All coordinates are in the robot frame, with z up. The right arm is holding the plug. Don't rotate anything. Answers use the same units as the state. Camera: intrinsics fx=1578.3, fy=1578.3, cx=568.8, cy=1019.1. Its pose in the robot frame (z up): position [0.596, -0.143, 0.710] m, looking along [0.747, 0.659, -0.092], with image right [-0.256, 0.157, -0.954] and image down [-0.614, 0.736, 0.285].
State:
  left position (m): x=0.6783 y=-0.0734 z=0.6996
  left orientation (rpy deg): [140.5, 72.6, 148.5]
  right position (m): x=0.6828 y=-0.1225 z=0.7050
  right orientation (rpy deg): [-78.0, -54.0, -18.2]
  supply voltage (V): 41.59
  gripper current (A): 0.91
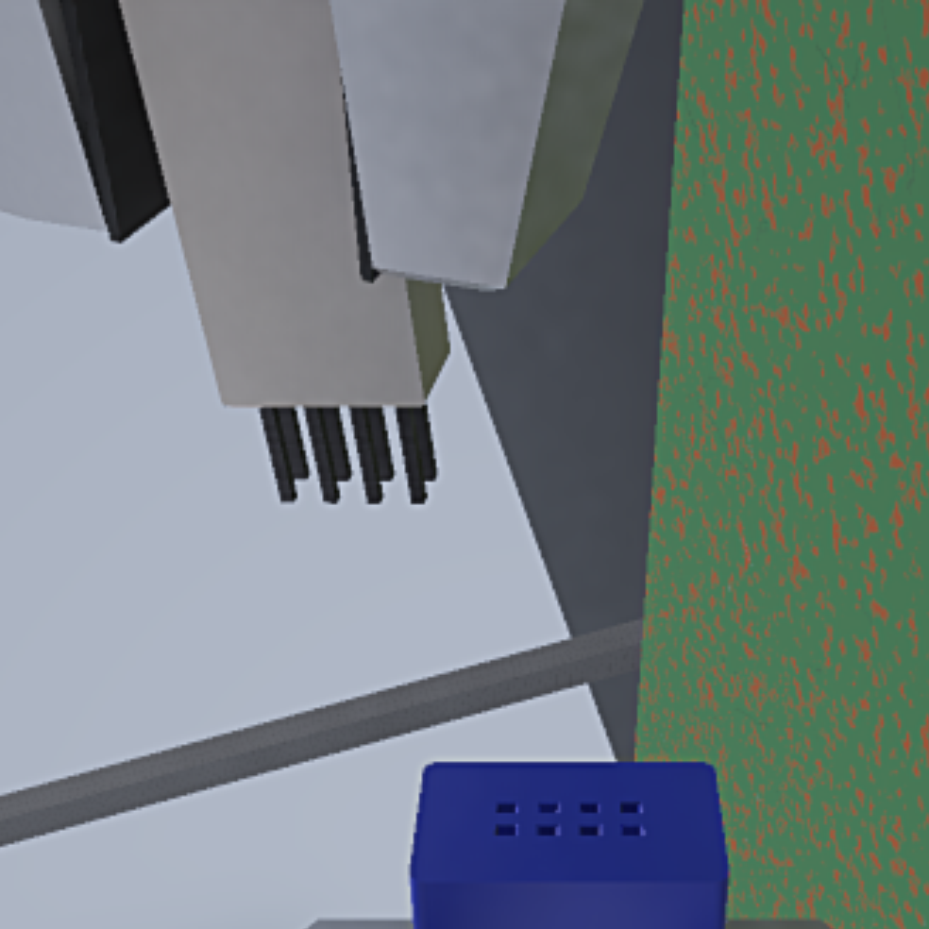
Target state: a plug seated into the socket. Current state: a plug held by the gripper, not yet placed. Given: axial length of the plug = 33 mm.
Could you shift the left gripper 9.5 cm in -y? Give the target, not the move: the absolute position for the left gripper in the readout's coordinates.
x=0.6783 y=-0.1684 z=0.6996
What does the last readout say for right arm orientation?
[-78.0, -54.0, -18.2]
